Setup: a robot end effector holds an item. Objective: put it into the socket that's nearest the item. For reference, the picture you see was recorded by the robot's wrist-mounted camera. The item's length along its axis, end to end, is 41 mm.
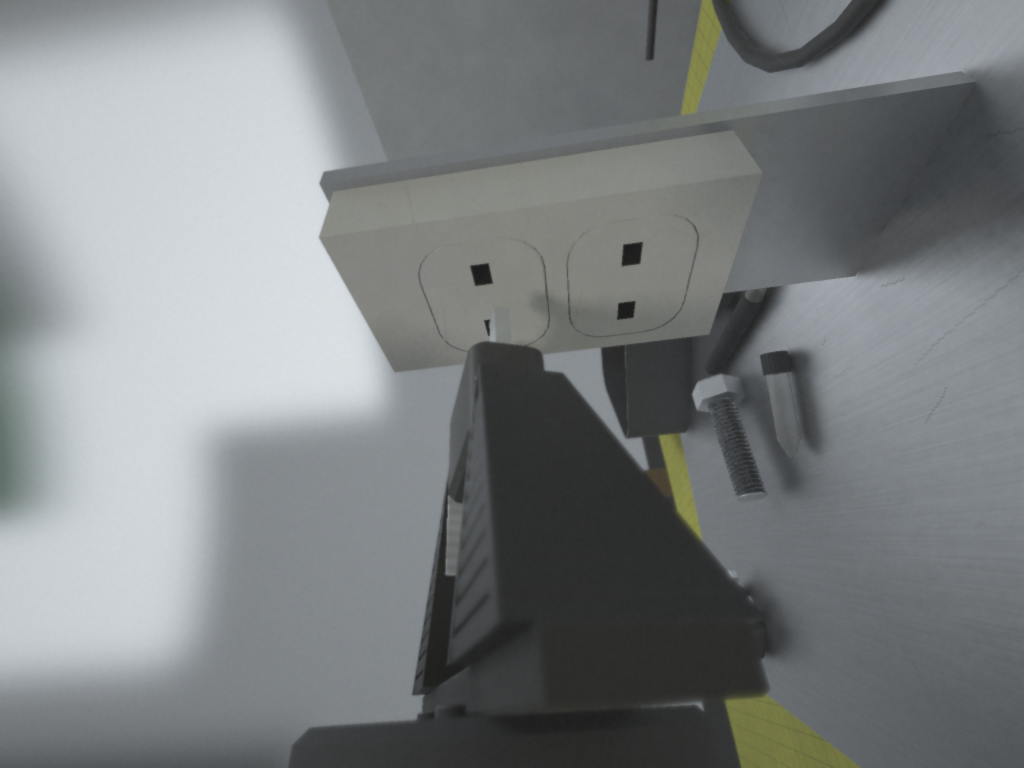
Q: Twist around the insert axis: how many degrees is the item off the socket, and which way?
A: 21°, clockwise
